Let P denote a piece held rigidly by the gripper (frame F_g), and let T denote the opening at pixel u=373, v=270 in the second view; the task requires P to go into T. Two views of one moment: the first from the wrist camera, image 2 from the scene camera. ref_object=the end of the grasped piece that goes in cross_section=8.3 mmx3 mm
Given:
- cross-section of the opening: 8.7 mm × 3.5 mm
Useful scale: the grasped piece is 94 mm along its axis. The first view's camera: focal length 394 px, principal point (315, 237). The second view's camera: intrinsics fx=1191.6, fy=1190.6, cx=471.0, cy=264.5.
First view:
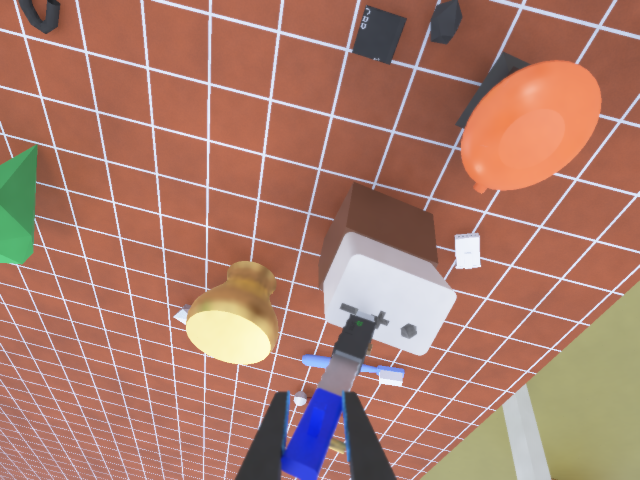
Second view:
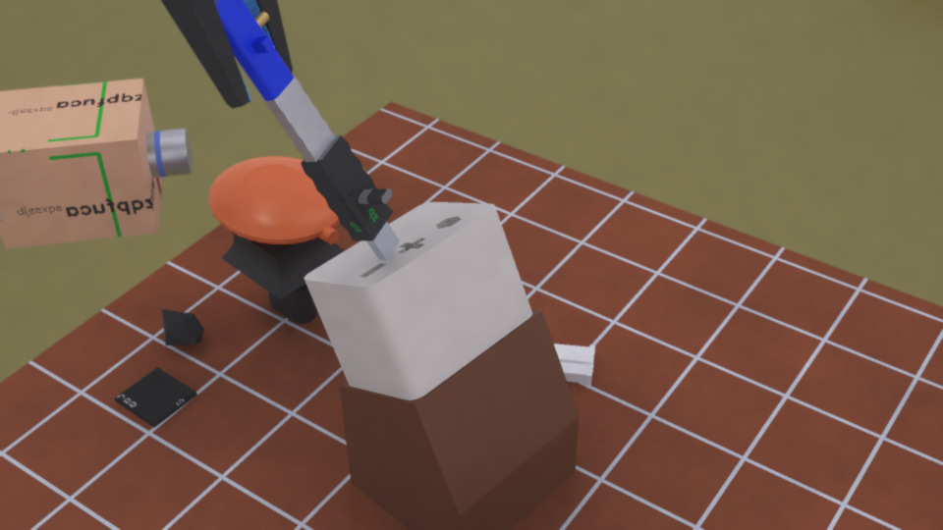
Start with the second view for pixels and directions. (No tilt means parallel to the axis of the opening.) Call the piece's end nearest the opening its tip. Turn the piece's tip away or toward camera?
toward

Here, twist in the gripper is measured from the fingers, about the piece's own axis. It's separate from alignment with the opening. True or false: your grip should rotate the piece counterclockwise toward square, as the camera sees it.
True

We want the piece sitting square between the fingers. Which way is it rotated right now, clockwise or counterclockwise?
Right now it's rotated clockwise, by 12.1°.

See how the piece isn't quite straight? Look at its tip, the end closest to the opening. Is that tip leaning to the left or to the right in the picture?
Right

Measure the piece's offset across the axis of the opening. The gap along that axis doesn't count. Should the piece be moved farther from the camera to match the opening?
No

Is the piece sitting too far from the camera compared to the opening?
Yes

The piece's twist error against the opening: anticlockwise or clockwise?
The twist error is anticlockwise.

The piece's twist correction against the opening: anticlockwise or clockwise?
The twist correction is clockwise.

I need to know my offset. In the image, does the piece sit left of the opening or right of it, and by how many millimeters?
Right of it, 6.9 mm
